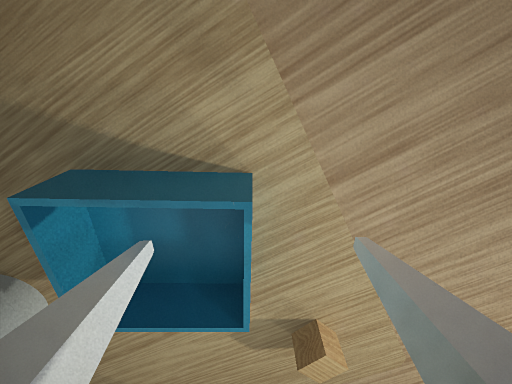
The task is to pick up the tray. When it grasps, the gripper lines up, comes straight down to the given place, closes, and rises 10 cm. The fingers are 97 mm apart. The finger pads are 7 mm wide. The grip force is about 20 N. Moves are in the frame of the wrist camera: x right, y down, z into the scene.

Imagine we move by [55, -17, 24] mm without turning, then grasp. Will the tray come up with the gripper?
No
